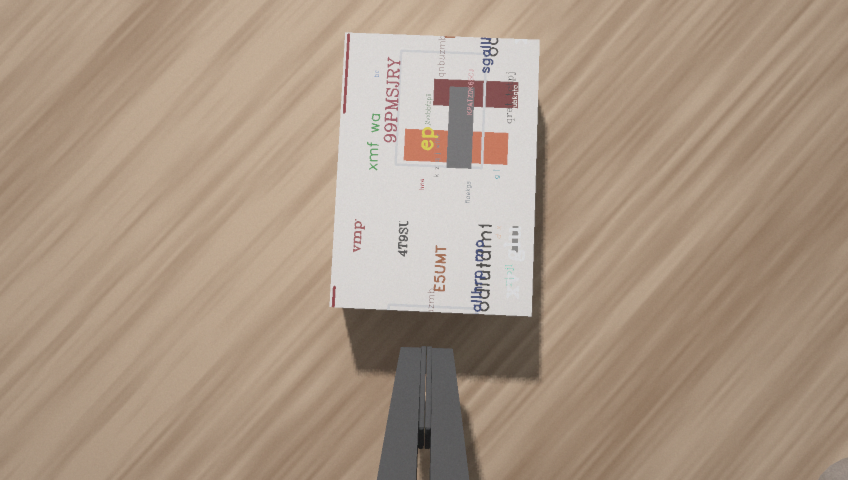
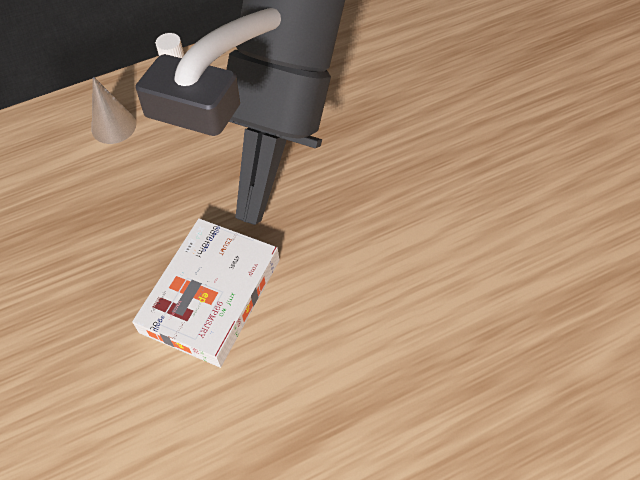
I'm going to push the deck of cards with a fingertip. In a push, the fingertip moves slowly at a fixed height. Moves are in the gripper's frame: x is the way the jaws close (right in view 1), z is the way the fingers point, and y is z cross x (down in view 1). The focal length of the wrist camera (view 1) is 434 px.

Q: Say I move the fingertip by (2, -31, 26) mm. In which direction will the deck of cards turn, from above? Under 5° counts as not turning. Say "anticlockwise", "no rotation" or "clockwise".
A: no rotation
